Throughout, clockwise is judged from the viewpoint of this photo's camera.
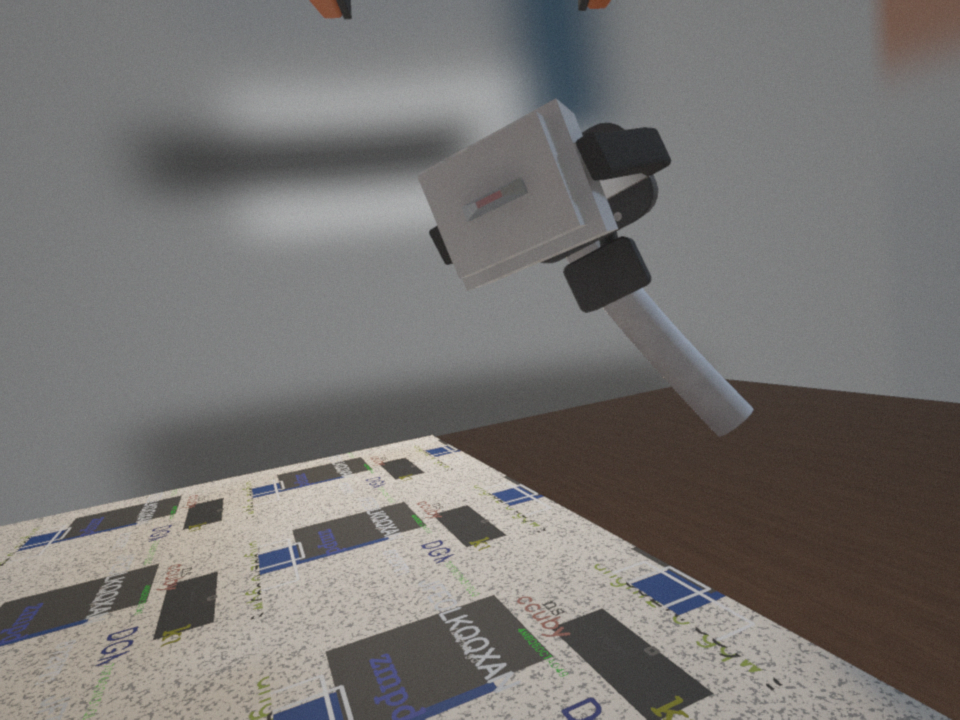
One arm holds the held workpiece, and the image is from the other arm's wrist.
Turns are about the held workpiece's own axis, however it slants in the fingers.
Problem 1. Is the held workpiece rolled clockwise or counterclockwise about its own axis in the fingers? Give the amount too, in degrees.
clockwise, 5°

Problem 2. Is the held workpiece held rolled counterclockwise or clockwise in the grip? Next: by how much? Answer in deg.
clockwise, 5°
